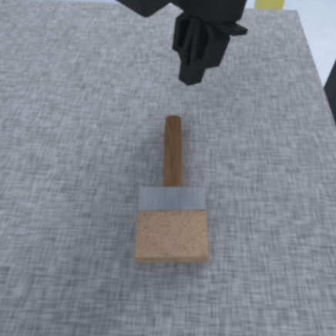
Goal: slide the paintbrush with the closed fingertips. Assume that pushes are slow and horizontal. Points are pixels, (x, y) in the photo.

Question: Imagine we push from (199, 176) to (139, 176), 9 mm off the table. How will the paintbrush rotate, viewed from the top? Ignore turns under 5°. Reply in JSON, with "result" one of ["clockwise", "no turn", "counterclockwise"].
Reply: {"result": "counterclockwise"}
